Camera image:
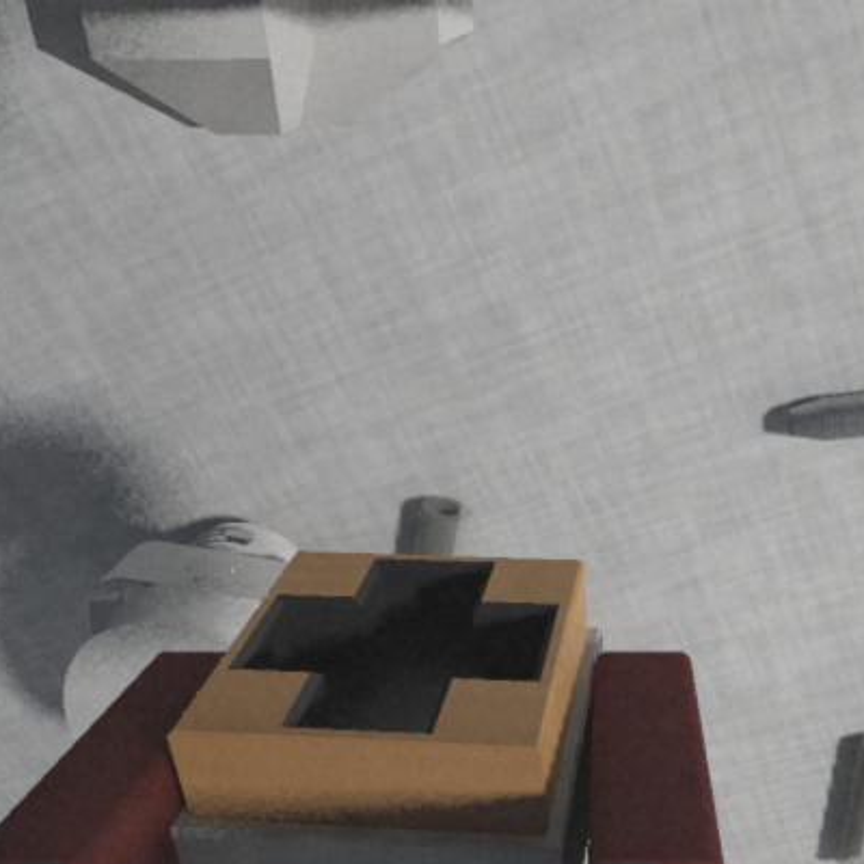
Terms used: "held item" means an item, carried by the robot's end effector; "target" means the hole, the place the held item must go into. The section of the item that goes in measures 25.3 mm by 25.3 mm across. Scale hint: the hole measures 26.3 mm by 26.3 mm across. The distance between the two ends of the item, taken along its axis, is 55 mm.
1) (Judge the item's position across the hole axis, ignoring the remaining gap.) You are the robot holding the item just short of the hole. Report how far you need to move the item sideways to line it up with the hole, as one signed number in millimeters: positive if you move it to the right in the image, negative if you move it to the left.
+3.3 mm

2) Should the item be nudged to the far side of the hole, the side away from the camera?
Yes
